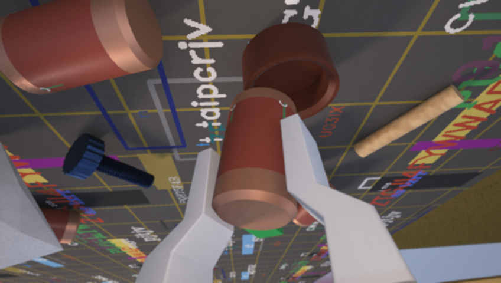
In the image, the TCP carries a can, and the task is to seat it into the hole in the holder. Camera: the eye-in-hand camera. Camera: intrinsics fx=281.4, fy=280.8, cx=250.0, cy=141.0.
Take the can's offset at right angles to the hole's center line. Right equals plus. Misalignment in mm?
-12.1 mm
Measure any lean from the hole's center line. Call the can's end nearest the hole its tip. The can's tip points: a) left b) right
b
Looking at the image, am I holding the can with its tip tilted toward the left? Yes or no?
No
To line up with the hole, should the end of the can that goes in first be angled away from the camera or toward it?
toward
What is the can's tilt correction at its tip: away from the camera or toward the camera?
The tip needs 6.2° toward the camera.
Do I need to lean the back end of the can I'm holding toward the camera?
No.
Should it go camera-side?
Yes.
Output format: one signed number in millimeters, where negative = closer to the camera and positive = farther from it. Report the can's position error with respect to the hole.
1.7
